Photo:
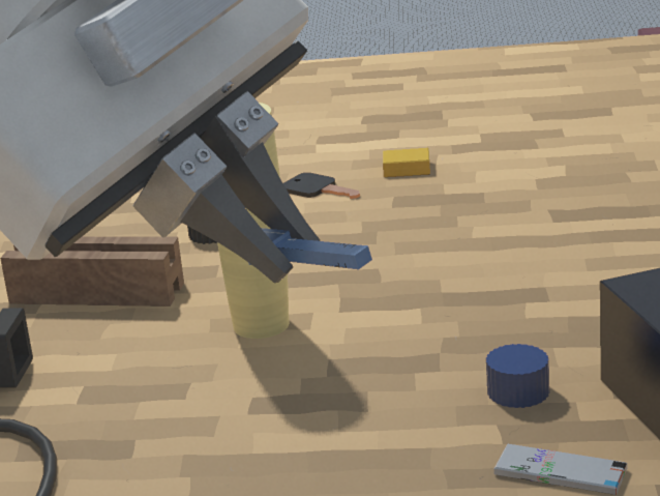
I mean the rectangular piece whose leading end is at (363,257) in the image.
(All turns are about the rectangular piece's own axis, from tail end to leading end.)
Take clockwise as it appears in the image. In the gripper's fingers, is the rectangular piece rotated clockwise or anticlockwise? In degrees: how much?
Clockwise, 7°
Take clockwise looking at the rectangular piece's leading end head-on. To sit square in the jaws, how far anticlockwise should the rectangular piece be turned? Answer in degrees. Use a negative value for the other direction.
7
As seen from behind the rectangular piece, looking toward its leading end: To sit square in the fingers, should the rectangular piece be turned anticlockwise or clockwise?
Clockwise
